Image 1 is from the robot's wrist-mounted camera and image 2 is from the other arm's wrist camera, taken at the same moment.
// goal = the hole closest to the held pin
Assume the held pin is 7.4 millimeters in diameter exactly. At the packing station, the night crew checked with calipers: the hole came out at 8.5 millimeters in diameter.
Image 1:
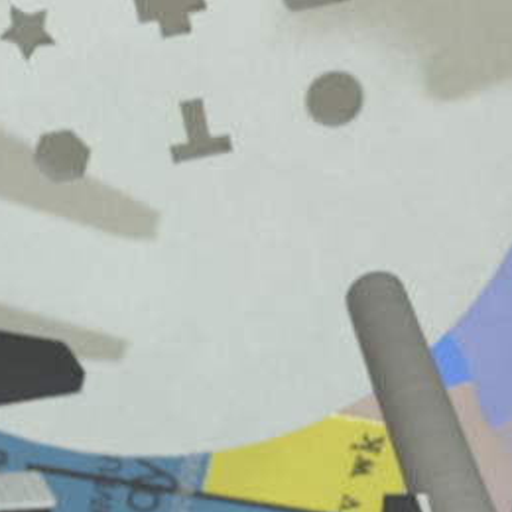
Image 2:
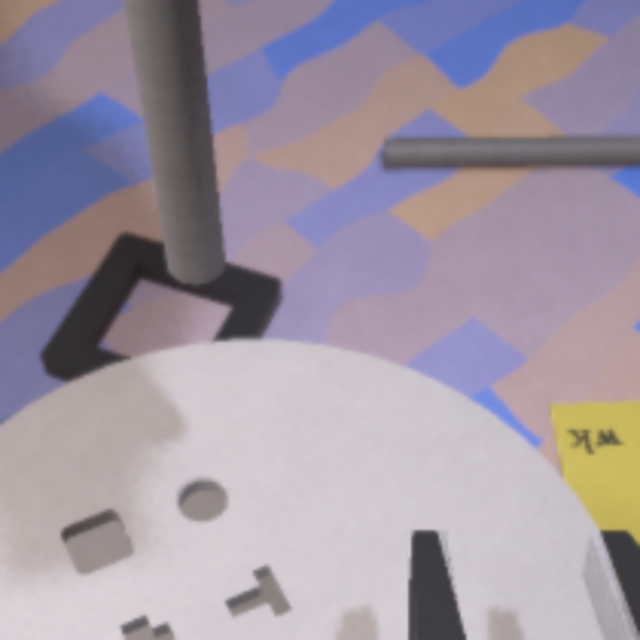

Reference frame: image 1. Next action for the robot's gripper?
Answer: Swing the held pin's rear end 3.1 degrees left, pivoting on its tip. Move the held pin 1 mm right and 4 mm closer to the camera. Then guide it straight in.
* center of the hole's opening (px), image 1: [334, 101]
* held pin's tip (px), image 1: [375, 298]
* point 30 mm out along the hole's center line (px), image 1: [355, 180]
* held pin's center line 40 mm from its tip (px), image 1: [445, 488]
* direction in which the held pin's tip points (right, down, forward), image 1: [-0.07, -0.59, 0.80]
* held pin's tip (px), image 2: [196, 263]
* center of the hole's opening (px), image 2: [203, 498]
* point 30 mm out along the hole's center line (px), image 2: [186, 394]
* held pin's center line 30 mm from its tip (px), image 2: [167, 42]
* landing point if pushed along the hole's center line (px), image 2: [225, 493]
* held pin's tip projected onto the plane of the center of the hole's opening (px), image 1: [333, 126]
